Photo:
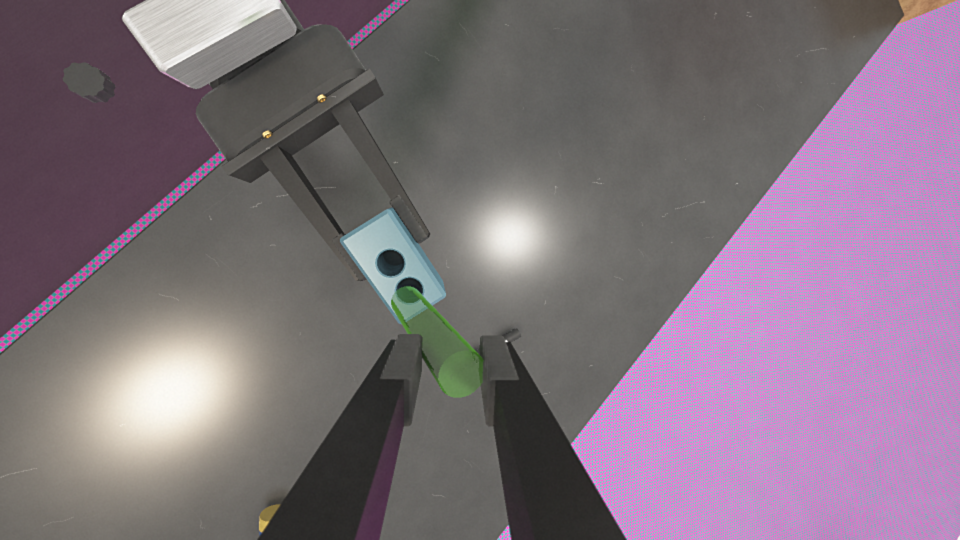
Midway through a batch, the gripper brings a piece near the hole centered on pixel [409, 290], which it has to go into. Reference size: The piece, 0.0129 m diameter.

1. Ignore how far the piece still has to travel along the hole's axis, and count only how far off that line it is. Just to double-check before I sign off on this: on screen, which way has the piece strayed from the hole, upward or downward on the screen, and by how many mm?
Upward, 6.1 mm

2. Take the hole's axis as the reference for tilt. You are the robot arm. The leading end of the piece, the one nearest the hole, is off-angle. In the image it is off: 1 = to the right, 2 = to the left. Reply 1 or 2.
2

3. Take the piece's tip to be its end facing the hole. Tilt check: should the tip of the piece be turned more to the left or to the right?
right
